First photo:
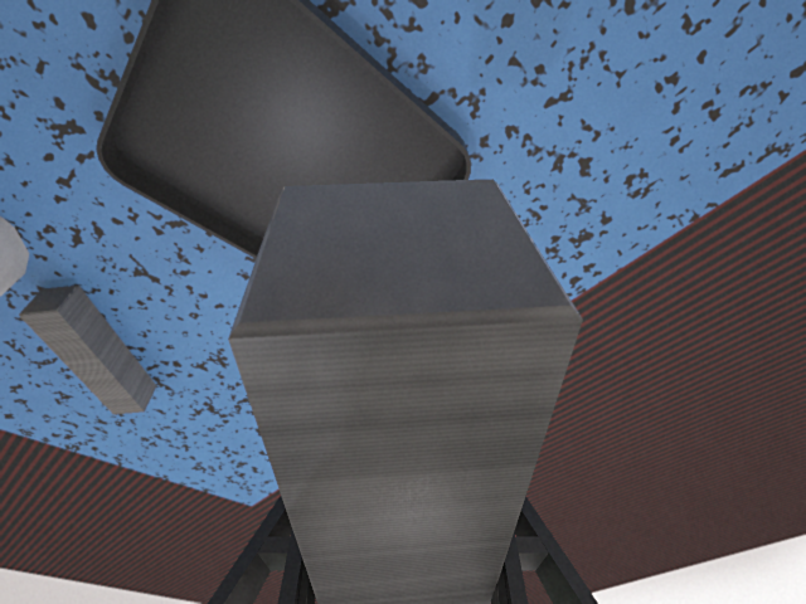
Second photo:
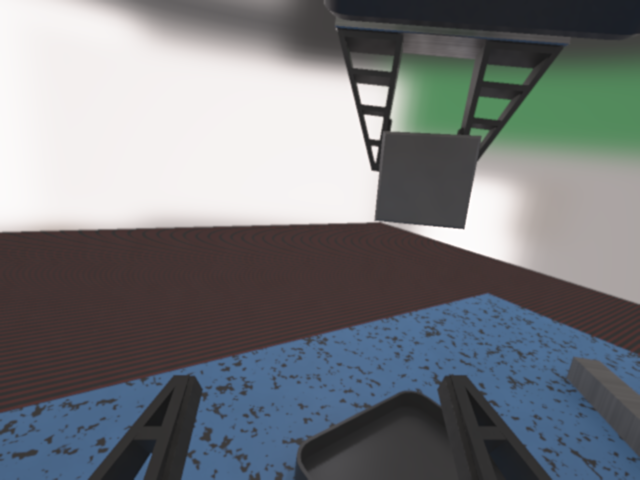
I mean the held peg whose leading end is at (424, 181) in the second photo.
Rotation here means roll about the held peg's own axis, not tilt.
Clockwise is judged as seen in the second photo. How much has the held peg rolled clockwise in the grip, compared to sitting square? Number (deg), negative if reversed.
-4

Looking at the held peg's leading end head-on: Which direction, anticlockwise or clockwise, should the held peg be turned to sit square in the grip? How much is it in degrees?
4° clockwise

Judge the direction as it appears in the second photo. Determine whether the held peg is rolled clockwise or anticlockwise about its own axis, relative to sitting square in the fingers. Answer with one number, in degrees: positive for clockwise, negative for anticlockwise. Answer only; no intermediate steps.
-4
